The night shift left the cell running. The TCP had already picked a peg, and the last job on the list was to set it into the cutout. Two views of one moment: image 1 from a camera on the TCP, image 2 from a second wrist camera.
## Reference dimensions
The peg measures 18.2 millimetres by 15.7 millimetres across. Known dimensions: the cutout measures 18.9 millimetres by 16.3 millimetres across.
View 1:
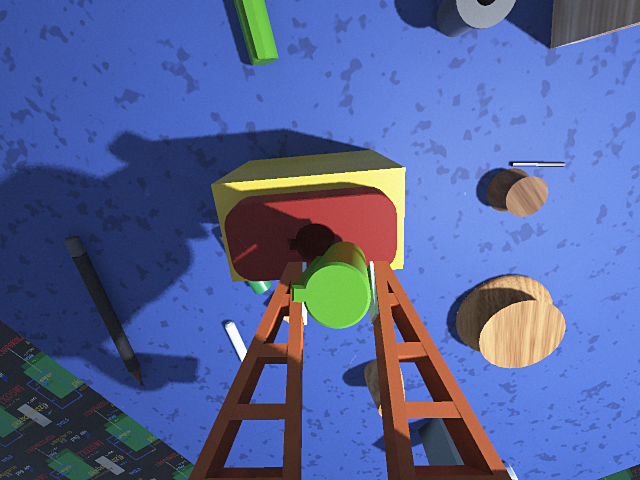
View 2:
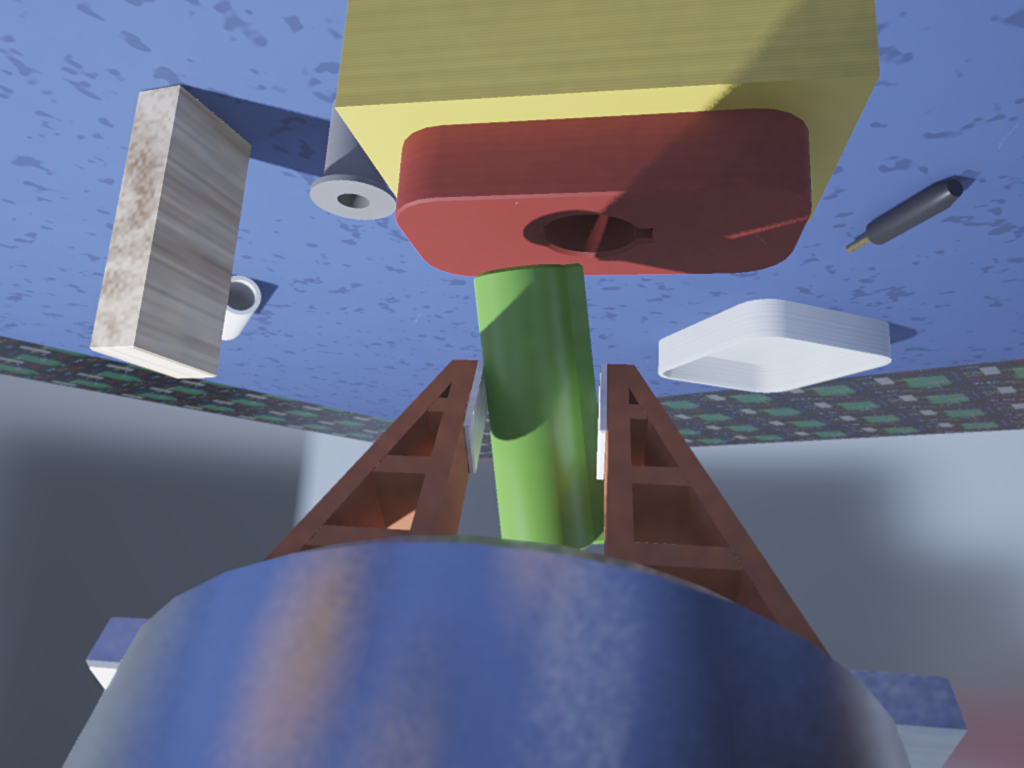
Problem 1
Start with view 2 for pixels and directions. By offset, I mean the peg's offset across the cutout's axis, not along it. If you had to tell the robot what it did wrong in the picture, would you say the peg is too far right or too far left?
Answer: I'd say it's too far left.

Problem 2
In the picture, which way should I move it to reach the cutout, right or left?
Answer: right

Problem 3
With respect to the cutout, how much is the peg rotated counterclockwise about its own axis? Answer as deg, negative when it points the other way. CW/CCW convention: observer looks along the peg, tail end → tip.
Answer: -4

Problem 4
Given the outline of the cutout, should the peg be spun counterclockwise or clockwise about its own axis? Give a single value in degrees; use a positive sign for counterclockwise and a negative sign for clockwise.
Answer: 4

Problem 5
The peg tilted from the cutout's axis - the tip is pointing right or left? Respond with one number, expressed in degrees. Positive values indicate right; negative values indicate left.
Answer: -9

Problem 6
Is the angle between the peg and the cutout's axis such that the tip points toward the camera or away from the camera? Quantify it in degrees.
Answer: Toward, 16°

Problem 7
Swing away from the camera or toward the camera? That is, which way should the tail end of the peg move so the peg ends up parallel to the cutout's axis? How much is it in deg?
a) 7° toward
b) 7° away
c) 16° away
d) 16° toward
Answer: d

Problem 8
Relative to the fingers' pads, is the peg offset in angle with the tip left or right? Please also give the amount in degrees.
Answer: Left, 8°

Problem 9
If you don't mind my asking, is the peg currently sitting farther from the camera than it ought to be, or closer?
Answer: closer

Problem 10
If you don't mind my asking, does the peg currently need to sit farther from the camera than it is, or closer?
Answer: farther

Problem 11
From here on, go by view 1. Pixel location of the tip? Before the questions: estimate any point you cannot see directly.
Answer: [344, 261]

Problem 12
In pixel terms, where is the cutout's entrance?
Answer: [315, 243]

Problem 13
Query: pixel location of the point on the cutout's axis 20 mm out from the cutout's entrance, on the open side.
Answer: [314, 266]

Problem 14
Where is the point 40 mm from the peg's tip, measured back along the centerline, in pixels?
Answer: [337, 289]

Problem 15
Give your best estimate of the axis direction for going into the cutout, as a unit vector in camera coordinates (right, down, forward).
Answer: [0.00, -0.37, 0.93]

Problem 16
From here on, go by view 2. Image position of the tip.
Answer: [520, 270]

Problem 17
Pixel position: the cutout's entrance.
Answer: [589, 237]

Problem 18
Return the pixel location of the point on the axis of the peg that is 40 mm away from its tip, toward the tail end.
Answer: [545, 507]

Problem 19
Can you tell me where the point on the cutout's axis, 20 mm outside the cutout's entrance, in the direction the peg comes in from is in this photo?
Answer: [586, 348]

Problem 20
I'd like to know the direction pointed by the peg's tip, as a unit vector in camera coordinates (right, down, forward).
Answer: [-0.11, -0.99, -0.04]

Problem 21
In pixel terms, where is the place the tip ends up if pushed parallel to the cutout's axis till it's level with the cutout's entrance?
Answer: [522, 226]

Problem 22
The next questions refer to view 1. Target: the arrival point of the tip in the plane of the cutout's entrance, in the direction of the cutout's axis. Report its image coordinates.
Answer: [342, 252]
